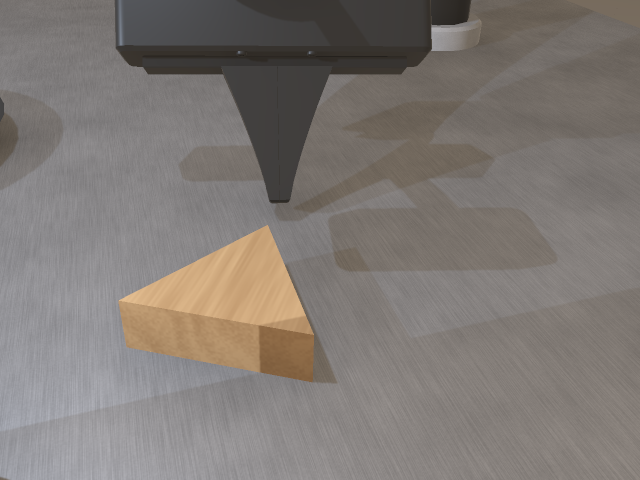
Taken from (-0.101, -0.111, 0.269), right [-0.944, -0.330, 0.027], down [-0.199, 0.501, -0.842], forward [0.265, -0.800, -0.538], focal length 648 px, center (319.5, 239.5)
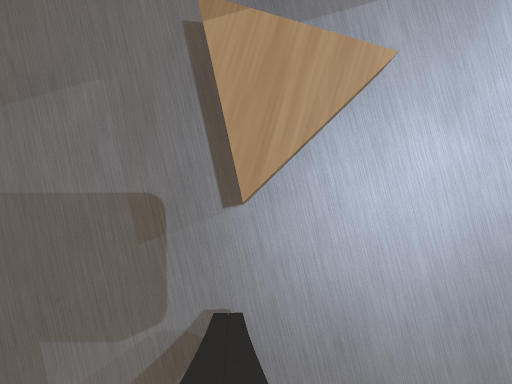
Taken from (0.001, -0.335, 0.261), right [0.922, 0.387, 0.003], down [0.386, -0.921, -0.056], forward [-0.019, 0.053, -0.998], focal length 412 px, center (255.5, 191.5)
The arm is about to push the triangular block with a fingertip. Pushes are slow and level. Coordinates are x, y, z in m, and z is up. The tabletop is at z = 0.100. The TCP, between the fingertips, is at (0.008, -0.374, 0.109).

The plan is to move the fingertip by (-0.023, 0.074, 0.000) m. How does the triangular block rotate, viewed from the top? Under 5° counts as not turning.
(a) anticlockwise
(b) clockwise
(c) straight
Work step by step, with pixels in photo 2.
The push goes from (228, 322) to (249, 111).
In photo 2, it goes mostly up.
The center of mass is at (277, 90).
The push's line passes left of the center of mass.
Pushing up, left of the center of mass, turns it clockwise.
Answer: b
